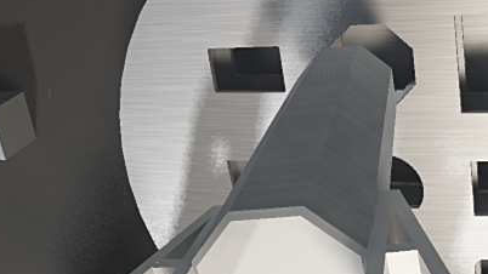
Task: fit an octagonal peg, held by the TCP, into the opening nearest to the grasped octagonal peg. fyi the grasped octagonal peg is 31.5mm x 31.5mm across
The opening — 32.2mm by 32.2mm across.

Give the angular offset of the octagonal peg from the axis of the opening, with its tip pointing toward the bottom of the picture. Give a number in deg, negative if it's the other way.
4
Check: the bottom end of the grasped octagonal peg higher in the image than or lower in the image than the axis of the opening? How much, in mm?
0 mm
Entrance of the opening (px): [370, 67]
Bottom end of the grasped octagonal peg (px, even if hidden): [347, 91]
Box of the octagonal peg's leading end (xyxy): [302, 47, 392, 133]
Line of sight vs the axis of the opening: 24 degrees
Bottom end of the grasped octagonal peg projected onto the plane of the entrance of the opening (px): [364, 68]
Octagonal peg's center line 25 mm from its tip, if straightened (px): [324, 121]
